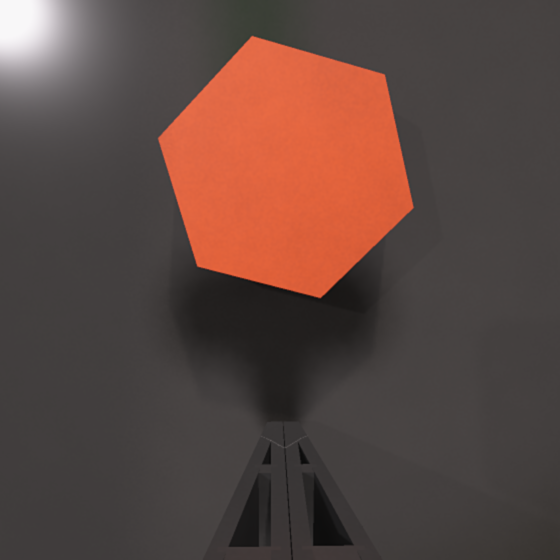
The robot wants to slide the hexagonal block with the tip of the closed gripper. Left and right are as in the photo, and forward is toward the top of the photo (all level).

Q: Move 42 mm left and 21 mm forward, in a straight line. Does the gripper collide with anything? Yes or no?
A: No

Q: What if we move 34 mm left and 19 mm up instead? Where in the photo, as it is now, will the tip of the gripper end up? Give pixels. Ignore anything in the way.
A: (126, 492)

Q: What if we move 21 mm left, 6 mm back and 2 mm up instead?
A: (197, 471)

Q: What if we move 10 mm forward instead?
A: (283, 410)
